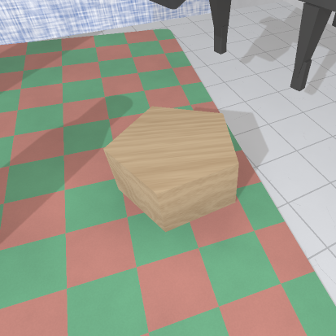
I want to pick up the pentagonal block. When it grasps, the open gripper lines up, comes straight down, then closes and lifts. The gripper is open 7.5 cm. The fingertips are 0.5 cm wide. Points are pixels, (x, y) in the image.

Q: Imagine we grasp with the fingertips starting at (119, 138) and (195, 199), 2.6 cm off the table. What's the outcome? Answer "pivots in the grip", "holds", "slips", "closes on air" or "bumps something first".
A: holds
